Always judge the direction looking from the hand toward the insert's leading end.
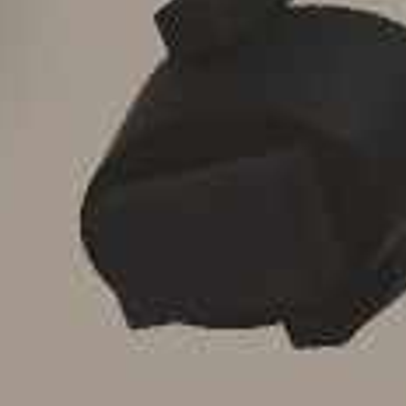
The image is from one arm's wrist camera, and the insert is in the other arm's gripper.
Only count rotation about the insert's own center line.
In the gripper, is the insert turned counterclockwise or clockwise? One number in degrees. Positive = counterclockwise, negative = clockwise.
+3
